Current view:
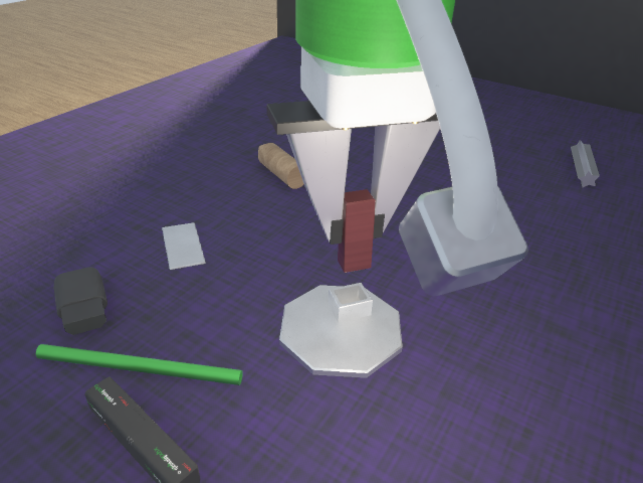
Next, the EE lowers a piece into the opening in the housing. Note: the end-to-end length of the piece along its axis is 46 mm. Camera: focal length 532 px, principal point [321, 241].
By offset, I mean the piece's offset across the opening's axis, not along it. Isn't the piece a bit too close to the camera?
Yes

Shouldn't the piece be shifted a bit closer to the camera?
No

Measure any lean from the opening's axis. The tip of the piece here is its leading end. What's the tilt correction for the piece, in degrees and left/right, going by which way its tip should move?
2° left
